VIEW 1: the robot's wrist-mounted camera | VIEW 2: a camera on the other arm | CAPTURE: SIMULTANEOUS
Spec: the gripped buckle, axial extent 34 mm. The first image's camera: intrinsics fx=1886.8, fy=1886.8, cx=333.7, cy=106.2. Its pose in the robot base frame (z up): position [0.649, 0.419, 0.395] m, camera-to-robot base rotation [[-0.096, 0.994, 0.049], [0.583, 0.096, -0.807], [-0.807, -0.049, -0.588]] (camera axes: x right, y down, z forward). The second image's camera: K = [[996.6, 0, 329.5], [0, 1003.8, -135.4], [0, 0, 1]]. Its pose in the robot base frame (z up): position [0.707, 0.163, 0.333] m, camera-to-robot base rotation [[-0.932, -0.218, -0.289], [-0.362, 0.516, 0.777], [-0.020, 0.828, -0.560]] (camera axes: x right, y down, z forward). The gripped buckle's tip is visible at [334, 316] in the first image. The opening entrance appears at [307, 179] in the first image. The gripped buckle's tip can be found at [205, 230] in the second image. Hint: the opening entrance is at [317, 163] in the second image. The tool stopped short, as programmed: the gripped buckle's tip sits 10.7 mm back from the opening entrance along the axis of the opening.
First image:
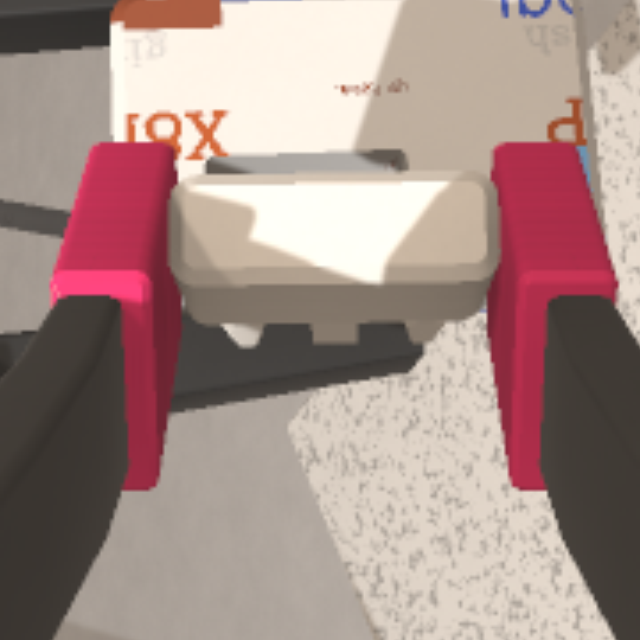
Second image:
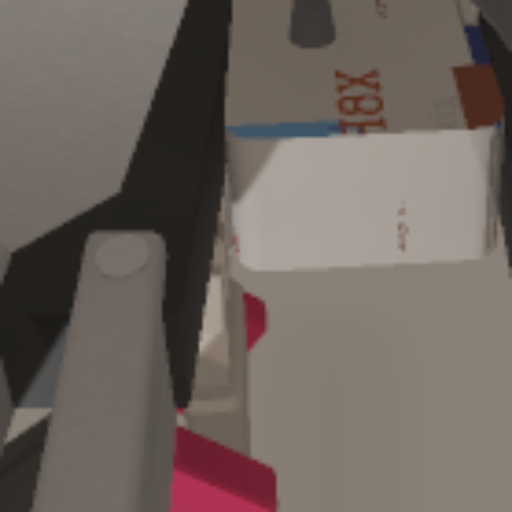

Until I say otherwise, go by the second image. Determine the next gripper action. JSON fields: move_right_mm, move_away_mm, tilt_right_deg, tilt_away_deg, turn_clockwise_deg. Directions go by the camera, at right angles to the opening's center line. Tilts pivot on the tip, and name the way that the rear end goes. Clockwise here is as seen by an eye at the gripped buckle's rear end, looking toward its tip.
{"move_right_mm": 14.6, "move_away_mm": -1.7, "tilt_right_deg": 0, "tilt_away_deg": 4, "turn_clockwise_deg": -2}
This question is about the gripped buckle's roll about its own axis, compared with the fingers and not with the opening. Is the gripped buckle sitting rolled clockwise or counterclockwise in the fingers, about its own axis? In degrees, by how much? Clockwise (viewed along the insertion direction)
Counterclockwise, 1 degree
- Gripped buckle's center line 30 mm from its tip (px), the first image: [334, 238]
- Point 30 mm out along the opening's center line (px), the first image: [331, 81]
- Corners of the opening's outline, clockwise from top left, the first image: [204, 156], [407, 148], [411, 203], [206, 211]
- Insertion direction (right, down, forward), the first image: [-0.07, 0.29, 0.95]
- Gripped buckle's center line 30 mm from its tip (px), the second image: [220, 405]
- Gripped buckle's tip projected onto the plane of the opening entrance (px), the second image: [198, 165]
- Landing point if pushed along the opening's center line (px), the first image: [325, 338]
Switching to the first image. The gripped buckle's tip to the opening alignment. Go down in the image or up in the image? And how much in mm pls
Up, 14.7 mm
